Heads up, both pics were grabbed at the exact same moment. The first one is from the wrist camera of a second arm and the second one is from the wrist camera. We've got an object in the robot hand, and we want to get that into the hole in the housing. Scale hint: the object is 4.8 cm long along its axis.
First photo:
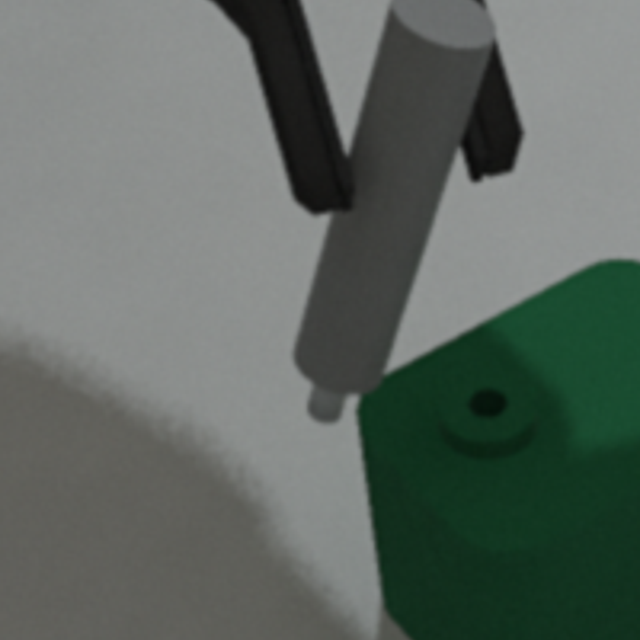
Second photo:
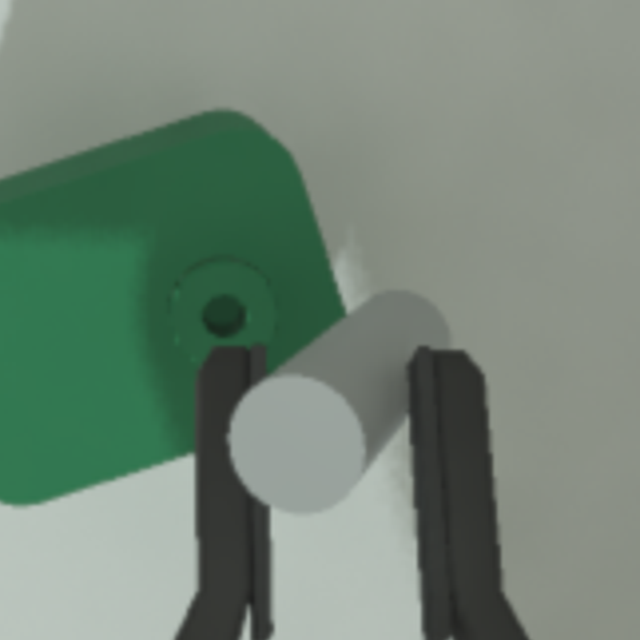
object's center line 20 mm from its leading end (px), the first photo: (368, 263)
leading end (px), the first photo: (323, 412)
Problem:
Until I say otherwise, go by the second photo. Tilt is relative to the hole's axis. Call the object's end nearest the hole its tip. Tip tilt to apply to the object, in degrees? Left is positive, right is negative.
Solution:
+20°
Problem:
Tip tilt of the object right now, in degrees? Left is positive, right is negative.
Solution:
-20°
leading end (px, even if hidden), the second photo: (412, 328)
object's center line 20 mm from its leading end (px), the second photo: (372, 368)
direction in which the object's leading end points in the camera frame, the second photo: [0.34, -0.01, 0.94]
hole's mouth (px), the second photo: (224, 316)
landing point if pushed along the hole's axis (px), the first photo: (328, 440)
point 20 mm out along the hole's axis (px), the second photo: (237, 360)
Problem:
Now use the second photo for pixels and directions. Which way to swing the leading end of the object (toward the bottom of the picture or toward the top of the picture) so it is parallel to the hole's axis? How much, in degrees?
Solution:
up, 1 degree
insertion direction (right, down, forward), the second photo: [0.01, -0.03, 1.00]
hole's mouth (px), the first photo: (487, 402)
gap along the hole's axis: 4.4 mm
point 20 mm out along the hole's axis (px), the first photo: (479, 261)
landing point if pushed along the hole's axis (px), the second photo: (404, 319)
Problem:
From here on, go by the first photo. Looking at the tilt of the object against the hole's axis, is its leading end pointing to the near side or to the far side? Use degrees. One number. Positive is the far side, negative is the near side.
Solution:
-3
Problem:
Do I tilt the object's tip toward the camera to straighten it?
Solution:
No.
